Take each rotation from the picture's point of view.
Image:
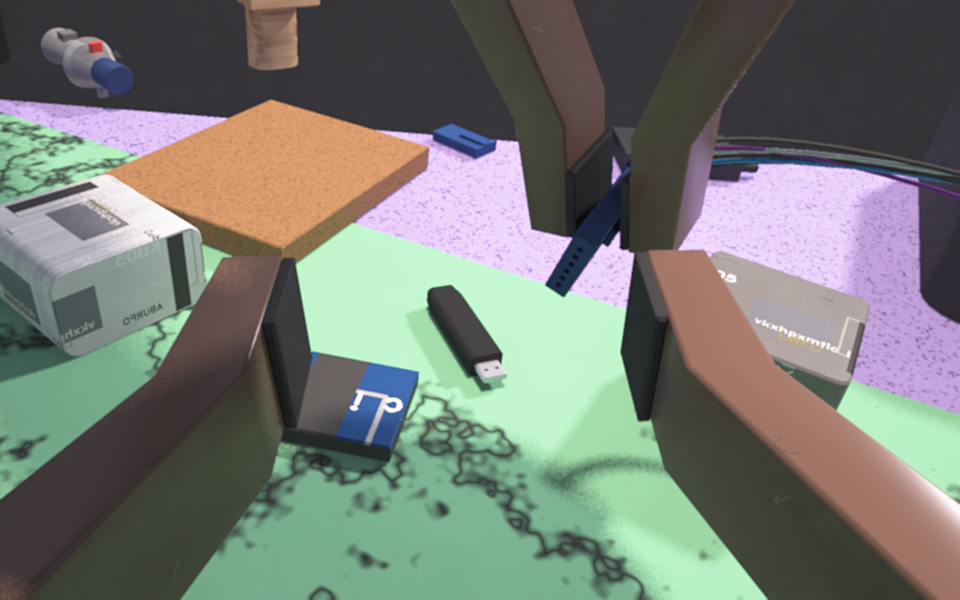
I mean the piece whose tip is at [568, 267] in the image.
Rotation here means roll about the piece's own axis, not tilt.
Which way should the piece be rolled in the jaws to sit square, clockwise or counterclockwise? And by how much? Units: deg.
26.5° counterclockwise
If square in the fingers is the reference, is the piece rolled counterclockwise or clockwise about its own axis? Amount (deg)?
26.5° clockwise
